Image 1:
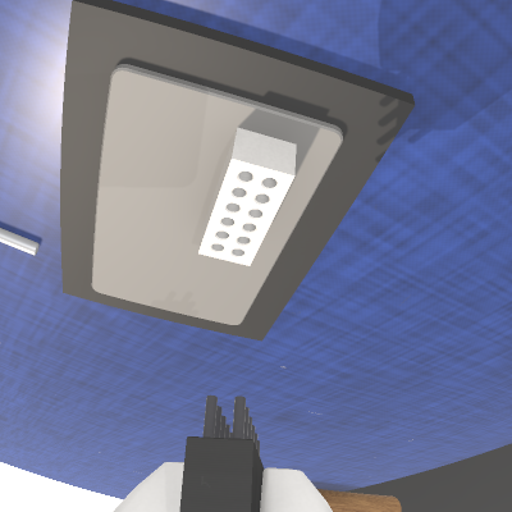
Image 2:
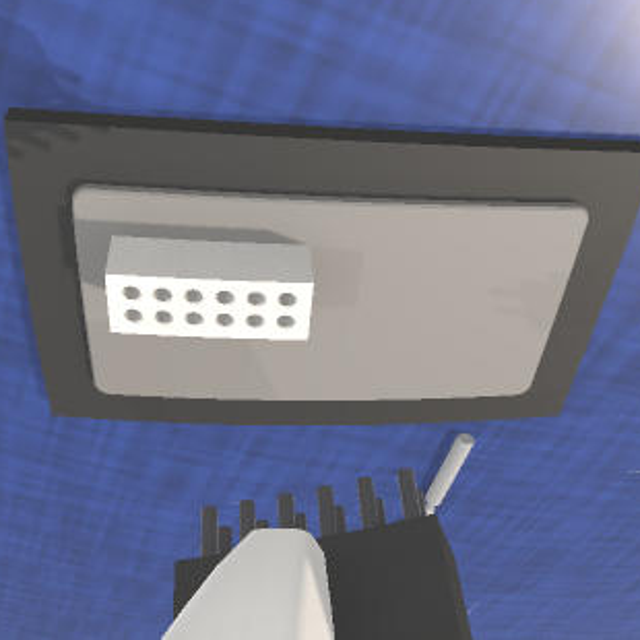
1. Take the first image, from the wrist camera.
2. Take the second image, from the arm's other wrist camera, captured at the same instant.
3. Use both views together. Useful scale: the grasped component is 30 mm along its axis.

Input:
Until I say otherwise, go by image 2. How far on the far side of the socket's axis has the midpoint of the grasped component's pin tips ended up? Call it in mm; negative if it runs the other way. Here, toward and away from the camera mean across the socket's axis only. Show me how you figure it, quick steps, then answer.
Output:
Image 2: leading end at (311, 503), socket at (208, 309)
Image 1: leading end at (235, 421), socket at (241, 218)
Let g be the gap along the axis, d the offset away from image 2's camera, and s the offset to the right in image 2
s ≈ 13.4 mm
In image 2 it looks 24.3 mm out along the axis: 0.7 g + 0.71 d - 0.05 s = 24.3
In image 1 it looks 3.5 mm across the axis (right is positive): -0.99 d - 0.13 s = 3.5
Solving: g = 41.0 mm, d = -5.3 mm
Answer: -5.3

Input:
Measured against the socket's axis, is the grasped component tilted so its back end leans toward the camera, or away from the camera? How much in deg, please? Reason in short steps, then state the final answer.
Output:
If it were straight, the grasped component would be seen about 57° from end-on
It's seen about 57° from end-on
Its back end leans 57 - 57 = 0°
Answer: 0 degrees

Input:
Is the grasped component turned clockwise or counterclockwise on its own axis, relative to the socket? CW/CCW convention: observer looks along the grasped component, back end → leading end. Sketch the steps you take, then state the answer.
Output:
Across its leading end, its midline runs from (217, 519) to (409, 482)
Matched to the socket, that would run from (209, 500) to (411, 502)
So it's rolled about 21° counterclockwise
Answer: Counterclockwise

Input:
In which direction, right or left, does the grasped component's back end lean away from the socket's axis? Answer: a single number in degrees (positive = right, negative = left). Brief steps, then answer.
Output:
Leading end at (311, 503)
10 mm back along its center line: (316, 571)
If it were straight, that would be at (319, 571)
The difference has a component of 2.6 px left
At about 8.49 px/mm, that's 2.6 / 8.49 = 0.3 mm
Its back end leans asin(0.3 / 10) = 2° that way, so its leading end points right
Answer: -2

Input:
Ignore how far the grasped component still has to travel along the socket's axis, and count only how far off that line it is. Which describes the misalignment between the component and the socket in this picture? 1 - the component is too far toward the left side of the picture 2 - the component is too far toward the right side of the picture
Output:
2

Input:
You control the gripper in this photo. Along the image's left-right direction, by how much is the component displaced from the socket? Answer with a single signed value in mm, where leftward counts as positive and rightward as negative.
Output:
-13.4 mm

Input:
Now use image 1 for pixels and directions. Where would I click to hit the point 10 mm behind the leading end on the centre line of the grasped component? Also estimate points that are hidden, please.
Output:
(233, 469)

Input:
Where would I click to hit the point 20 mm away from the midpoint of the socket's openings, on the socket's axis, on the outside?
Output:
(231, 295)

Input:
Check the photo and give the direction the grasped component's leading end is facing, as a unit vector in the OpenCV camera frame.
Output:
[-0.02, -0.67, 0.74]

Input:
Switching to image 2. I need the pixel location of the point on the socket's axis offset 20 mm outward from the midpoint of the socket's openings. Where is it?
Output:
(206, 403)

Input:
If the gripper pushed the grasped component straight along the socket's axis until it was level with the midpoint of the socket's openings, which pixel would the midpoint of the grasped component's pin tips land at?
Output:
(291, 285)

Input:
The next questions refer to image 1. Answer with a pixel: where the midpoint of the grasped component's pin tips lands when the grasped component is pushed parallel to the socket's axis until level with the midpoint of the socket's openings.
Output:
(251, 257)

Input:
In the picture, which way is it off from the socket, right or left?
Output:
right
